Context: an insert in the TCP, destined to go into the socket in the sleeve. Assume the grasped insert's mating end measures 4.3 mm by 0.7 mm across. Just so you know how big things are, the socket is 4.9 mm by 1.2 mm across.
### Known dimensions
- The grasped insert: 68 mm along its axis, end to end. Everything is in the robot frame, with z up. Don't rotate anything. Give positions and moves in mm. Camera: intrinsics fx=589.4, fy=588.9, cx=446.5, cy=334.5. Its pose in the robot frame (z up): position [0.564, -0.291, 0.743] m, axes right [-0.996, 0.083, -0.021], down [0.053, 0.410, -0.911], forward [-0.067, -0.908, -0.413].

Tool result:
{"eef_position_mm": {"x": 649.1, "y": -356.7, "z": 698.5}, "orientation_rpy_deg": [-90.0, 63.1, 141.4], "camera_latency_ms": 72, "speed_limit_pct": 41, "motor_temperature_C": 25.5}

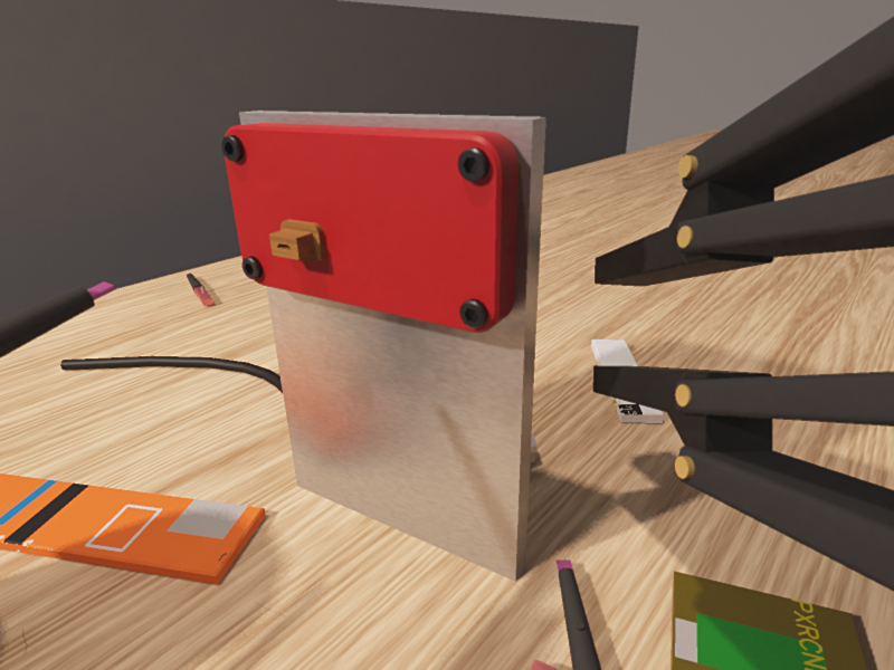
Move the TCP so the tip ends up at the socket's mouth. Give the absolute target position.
{"x": 623.2, "y": -391.8, "z": 694.9}
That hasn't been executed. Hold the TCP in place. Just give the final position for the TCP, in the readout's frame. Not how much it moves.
{"x": 649.1, "y": -356.7, "z": 698.5}
